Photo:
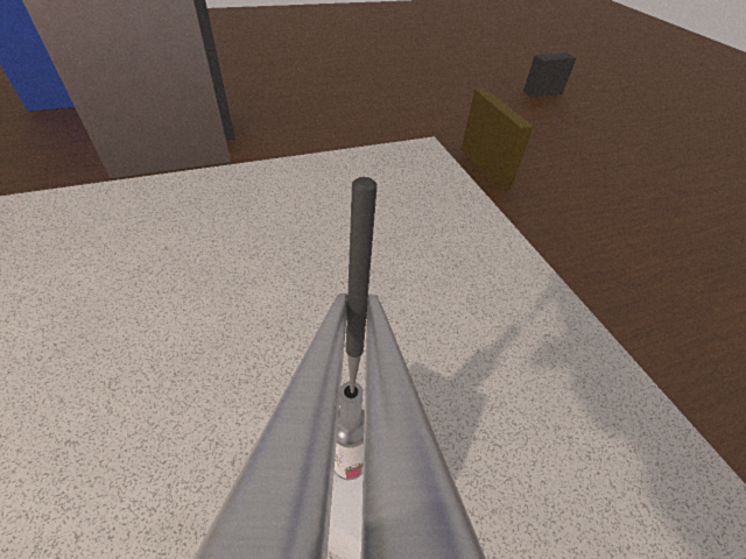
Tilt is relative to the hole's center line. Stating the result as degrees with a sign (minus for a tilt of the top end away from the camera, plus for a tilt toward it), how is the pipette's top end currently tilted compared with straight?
-6°
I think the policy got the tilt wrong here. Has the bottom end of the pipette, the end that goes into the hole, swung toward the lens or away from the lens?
toward
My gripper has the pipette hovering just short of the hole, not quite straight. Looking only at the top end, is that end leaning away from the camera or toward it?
Away from the camera.
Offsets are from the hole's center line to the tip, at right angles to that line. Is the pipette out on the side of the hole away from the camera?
No
